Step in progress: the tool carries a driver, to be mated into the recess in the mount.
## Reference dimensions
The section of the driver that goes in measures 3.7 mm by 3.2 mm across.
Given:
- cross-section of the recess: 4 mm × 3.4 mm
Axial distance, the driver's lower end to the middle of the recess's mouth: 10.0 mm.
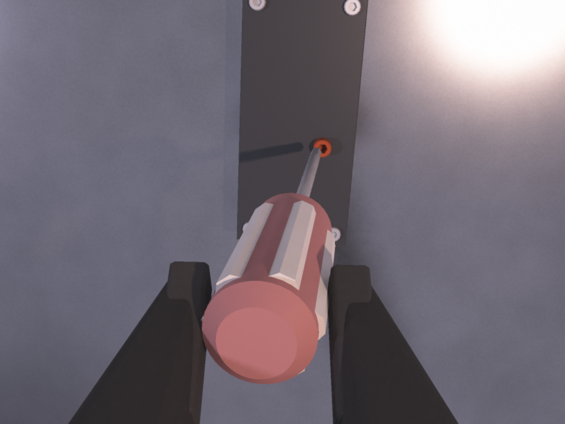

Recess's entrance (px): (322,149)
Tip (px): (316,151)
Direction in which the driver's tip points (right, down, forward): [0.13, -0.33, 0.94]
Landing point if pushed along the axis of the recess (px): (316,145)
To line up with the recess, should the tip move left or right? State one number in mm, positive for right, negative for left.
2
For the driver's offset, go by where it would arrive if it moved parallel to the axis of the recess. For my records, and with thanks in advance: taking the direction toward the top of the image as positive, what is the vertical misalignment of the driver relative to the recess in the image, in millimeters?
+1 mm
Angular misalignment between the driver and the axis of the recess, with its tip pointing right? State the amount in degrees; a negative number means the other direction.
4
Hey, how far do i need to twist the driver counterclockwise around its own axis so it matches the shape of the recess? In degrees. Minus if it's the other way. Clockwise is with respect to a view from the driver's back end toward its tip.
-1
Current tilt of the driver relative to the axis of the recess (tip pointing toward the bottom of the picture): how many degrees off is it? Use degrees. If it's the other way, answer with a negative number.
0
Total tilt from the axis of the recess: 4°
